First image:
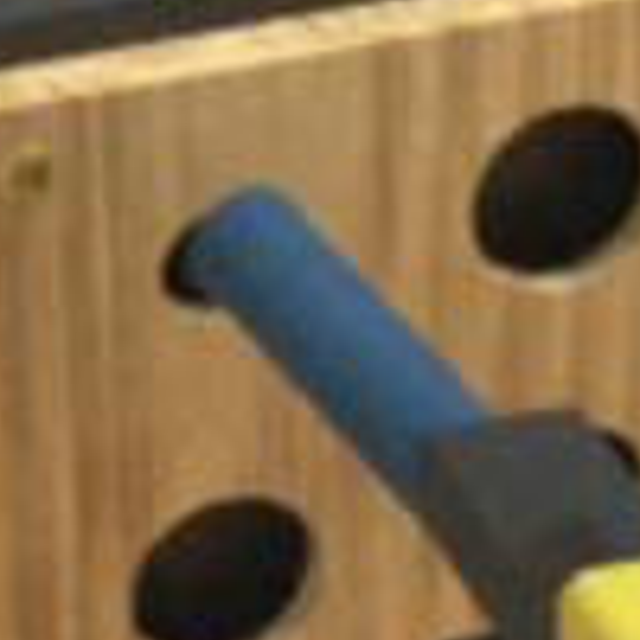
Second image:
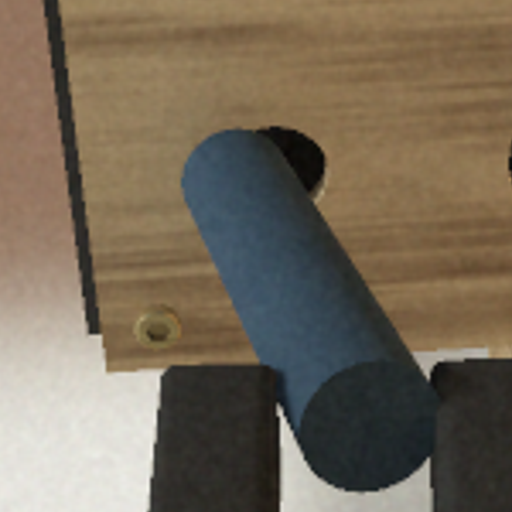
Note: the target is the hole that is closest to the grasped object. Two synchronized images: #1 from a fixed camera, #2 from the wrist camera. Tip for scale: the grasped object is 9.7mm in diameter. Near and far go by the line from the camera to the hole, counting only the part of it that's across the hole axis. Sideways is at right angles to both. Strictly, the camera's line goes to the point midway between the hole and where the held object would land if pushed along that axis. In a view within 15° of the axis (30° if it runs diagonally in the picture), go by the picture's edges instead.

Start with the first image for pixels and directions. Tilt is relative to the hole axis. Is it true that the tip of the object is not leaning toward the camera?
No

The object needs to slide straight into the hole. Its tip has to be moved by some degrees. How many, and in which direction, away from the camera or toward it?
13.1 degrees, away from the camera.

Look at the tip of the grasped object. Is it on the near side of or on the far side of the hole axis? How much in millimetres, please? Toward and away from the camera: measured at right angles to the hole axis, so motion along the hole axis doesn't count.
2.5 mm to the near side

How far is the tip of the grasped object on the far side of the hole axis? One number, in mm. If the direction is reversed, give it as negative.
-2.5

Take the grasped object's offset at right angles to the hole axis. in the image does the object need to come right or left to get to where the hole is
left

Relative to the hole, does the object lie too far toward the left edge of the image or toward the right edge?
It lies too far toward the right edge.

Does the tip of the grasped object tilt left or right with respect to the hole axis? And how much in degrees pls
4.4° left

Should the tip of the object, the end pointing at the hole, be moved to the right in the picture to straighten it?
Yes
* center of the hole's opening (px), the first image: (219, 266)
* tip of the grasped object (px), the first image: (240, 237)
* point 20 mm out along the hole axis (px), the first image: (309, 387)
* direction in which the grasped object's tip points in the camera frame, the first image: [-0.48, -0.48, 0.74]
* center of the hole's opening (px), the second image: (274, 175)
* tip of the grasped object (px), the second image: (235, 180)
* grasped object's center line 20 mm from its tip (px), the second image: (280, 263)
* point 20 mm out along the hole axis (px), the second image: (287, 298)
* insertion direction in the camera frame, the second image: [-0.11, -0.60, 0.79]
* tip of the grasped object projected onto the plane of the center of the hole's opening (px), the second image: (234, 167)
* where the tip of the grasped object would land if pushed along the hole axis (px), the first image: (230, 224)
